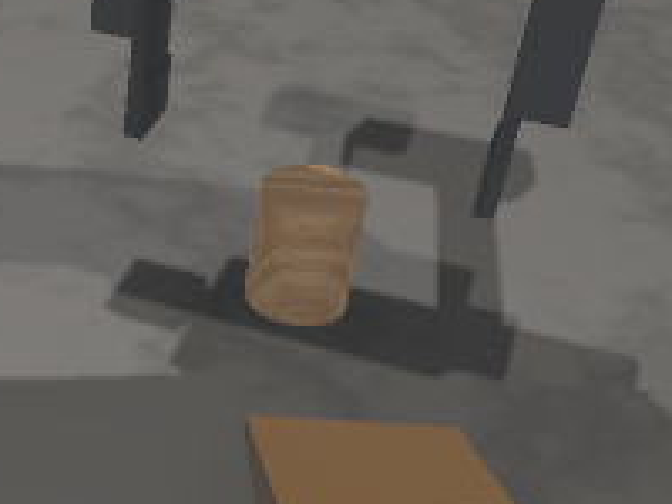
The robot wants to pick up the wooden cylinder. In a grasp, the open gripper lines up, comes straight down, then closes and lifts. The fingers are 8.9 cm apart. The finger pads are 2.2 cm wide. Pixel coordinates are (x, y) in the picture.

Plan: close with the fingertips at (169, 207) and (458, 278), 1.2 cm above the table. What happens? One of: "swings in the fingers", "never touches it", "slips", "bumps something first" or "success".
success
